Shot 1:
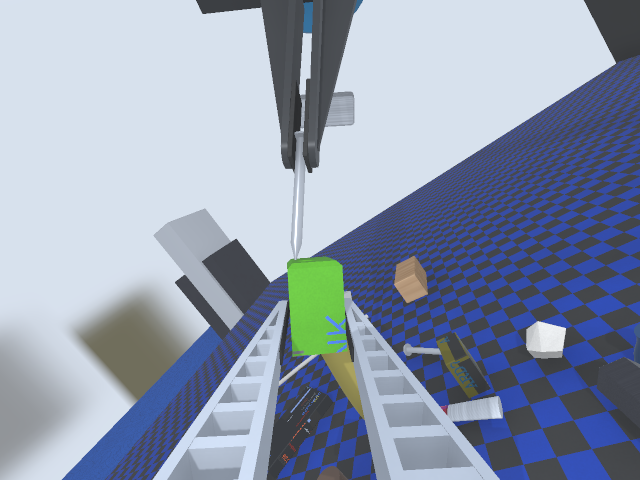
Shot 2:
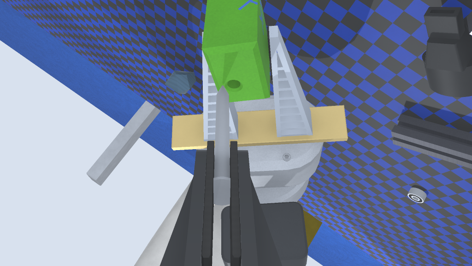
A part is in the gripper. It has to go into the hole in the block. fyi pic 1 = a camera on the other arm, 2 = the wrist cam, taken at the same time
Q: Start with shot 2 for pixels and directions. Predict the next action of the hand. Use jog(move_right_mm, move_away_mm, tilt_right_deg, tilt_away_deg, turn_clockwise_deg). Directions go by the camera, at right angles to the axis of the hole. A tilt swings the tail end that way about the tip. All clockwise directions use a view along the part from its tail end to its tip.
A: jog(4.3, 0.1, -2, 18, 0)
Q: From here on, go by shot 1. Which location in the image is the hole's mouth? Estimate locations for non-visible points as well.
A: [305, 260]
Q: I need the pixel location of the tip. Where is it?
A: [295, 260]
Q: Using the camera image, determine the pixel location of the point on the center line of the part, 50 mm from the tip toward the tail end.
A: [300, 153]
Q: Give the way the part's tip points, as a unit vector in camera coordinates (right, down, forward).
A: [-0.02, 0.95, -0.30]
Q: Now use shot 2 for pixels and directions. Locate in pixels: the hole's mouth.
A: [233, 86]
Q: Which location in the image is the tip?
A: [222, 86]
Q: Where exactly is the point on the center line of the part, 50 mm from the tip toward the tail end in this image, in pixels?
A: [222, 173]
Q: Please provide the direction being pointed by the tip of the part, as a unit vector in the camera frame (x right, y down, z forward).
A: [-0.02, -0.60, 0.80]
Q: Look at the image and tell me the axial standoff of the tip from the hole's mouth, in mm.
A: 0.4 mm
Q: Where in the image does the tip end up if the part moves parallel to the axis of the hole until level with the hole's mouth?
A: [222, 85]
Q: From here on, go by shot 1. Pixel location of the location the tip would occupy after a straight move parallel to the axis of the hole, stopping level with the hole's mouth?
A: [295, 261]
